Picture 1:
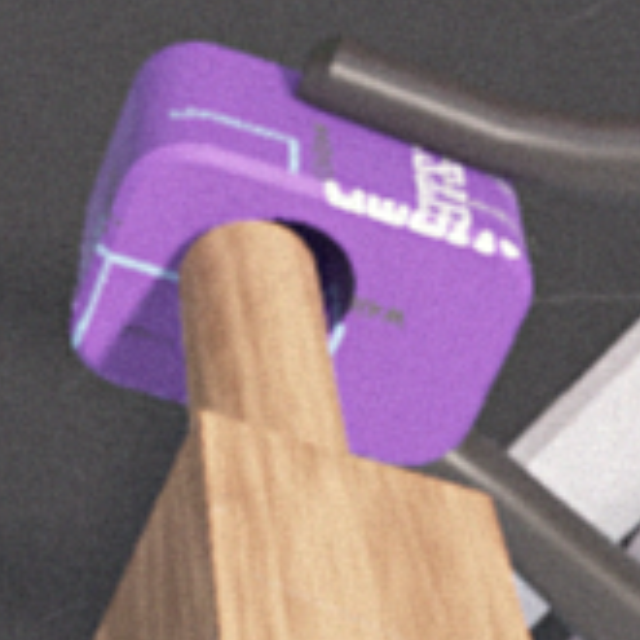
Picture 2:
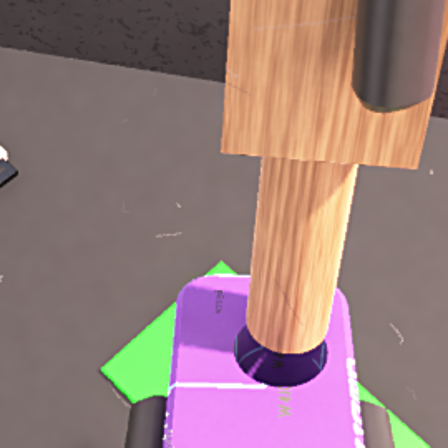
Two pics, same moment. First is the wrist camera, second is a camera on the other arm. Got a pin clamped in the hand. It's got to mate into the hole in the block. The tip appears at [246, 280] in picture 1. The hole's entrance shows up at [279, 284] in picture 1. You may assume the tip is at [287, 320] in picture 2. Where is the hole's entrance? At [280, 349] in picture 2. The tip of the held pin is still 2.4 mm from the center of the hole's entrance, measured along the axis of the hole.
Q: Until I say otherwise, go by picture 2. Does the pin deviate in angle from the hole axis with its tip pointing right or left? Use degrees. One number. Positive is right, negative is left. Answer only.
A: -2.8

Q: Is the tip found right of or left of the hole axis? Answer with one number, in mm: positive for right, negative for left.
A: 0.6

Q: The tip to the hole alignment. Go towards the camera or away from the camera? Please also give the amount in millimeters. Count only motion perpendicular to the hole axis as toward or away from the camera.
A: 3.4 mm towards

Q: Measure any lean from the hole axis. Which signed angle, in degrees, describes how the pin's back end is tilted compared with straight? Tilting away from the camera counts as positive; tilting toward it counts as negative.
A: -3.7°

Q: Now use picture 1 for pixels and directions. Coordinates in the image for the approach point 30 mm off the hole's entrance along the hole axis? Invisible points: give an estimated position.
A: [282, 502]

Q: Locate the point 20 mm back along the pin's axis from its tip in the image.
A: [265, 415]

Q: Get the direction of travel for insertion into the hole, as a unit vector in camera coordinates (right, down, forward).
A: [0.04, -0.43, 0.90]

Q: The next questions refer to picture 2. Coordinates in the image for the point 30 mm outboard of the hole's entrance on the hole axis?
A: [291, 180]

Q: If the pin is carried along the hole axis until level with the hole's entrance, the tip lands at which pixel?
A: [286, 332]

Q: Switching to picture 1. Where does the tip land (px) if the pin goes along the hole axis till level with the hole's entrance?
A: [246, 265]
